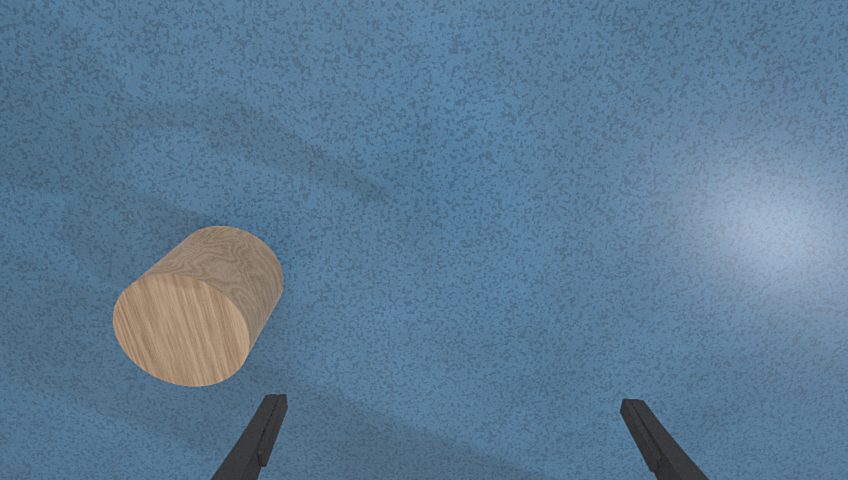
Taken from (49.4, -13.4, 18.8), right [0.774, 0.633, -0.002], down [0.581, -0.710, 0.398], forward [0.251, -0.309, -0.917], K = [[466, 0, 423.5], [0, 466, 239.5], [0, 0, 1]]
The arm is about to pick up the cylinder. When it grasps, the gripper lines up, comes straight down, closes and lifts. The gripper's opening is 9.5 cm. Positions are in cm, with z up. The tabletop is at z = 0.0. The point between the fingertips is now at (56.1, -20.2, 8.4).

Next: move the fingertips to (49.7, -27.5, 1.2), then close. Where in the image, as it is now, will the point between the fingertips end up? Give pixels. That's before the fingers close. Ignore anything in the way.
(229, 313)

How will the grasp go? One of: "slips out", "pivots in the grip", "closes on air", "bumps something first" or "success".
success

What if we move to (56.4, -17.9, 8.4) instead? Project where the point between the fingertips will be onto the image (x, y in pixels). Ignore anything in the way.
(518, 357)

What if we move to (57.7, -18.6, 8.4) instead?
(533, 397)
